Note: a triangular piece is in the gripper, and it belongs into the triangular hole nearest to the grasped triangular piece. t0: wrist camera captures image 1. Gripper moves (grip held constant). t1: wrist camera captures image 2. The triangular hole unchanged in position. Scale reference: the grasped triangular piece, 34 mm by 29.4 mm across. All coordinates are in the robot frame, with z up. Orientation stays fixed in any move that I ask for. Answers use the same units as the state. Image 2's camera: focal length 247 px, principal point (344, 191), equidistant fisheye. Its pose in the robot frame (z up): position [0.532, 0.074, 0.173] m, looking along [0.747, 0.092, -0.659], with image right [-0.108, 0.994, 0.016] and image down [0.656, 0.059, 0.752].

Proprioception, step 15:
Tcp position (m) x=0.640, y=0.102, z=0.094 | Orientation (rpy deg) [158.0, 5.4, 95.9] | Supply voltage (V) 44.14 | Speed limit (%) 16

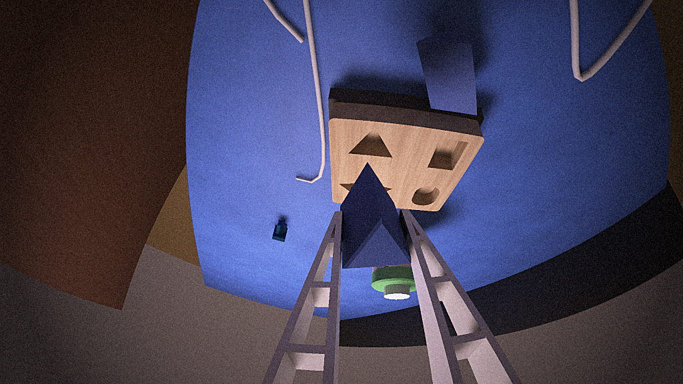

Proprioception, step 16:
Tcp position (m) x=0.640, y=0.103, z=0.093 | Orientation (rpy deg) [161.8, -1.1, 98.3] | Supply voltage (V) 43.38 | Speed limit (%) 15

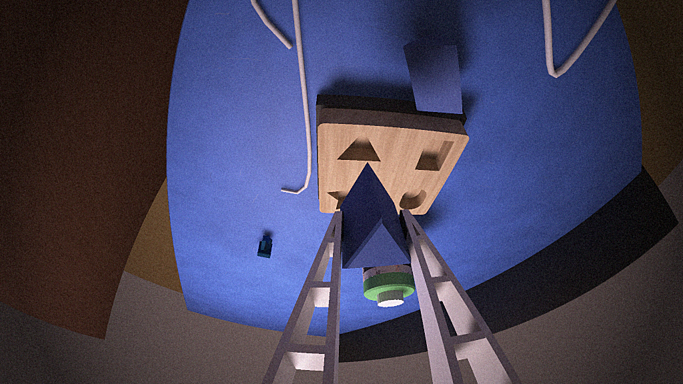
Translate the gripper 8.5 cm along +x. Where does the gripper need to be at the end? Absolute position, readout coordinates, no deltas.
x=0.725, y=0.103, z=0.093
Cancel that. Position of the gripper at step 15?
x=0.640, y=0.102, z=0.094
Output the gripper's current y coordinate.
0.103 m
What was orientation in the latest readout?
[161.8, -1.1, 98.3]
